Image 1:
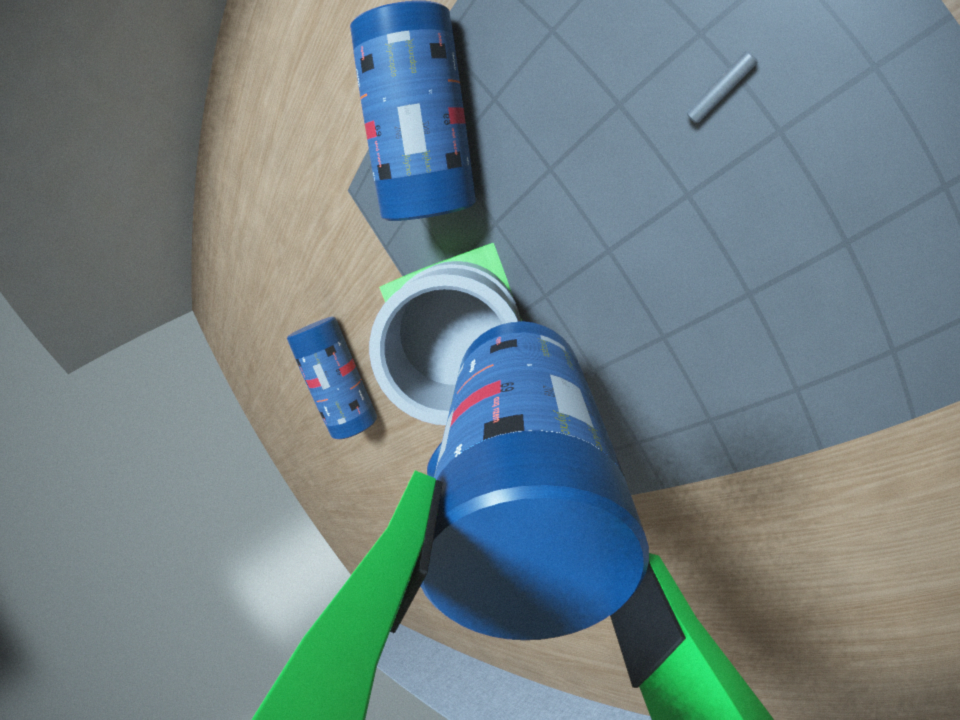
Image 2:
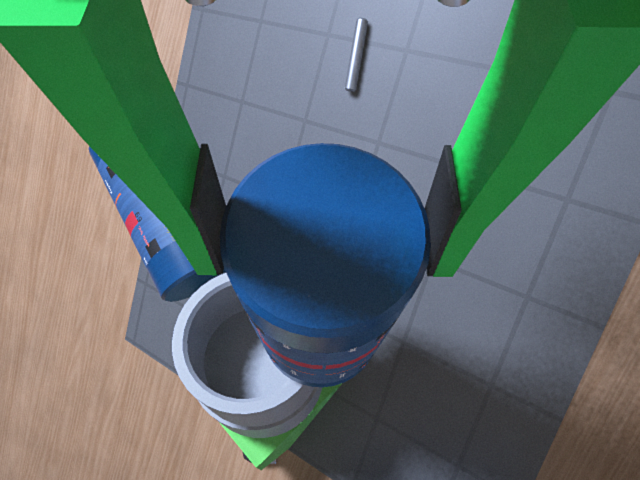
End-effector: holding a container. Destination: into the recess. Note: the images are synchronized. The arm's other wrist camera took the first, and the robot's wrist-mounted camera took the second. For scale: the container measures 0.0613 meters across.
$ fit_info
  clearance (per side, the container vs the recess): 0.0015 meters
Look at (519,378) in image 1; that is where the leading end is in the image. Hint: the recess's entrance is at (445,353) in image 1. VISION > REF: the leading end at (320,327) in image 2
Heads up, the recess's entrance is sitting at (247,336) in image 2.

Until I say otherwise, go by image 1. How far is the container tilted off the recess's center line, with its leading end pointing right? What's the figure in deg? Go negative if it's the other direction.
1
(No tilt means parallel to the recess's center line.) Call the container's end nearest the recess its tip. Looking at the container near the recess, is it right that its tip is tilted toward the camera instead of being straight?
Yes
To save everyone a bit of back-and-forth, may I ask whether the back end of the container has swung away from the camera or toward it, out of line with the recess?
Away
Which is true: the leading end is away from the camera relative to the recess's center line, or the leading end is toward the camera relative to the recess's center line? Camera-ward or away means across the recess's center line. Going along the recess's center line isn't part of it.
Away
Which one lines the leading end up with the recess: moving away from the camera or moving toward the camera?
Toward
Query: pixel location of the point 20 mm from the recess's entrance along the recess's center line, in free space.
(441,364)
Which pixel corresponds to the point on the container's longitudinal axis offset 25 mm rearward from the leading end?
(521,400)
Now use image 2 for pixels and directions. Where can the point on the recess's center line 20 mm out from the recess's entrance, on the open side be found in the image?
(241,323)
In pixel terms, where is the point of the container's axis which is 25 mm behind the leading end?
(320,316)
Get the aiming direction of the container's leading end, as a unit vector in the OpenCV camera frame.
[-0.01, 0.38, 0.92]
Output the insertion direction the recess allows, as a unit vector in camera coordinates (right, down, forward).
[0.00, 0.47, 0.88]
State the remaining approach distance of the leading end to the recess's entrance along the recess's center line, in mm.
3 mm
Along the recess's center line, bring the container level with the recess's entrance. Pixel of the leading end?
(320,329)
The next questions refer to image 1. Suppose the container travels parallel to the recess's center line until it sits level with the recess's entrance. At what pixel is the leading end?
(519,376)
